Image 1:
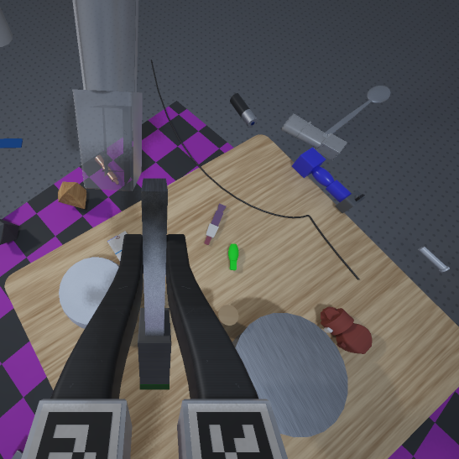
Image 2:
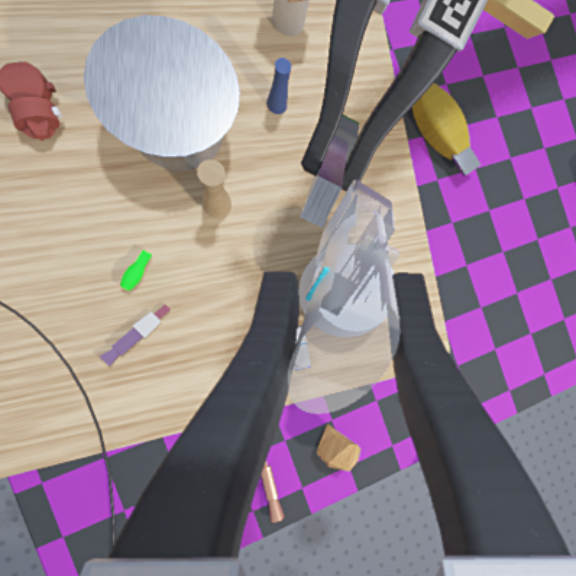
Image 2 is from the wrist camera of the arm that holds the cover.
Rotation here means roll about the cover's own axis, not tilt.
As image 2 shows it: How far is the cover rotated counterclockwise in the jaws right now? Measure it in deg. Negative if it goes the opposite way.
-30

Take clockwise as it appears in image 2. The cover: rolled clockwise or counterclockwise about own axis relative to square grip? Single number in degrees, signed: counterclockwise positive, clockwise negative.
-30

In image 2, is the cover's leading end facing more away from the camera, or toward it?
Away

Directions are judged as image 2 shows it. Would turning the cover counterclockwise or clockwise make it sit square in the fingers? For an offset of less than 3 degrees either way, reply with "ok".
Counterclockwise

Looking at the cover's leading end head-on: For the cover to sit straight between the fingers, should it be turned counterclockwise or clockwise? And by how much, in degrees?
30 degrees clockwise
